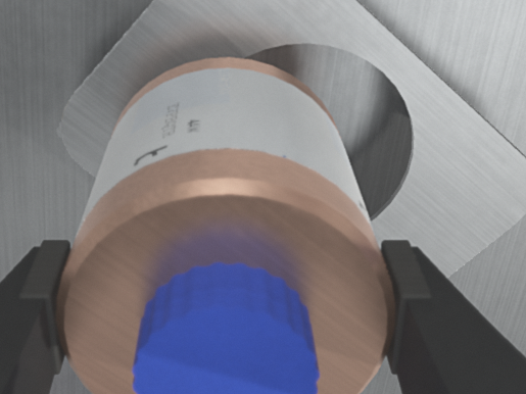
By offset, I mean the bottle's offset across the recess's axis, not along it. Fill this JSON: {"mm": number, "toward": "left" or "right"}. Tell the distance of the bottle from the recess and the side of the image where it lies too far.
{"mm": 21.5, "toward": "left"}
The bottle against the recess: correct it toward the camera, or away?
away
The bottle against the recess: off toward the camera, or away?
toward the camera
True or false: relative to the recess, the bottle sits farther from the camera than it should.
False
